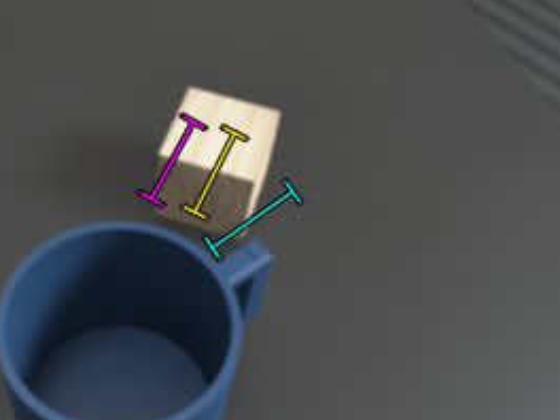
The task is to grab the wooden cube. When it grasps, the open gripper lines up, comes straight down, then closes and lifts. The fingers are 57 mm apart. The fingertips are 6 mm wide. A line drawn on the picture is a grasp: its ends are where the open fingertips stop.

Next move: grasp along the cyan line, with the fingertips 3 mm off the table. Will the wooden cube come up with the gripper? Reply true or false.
false
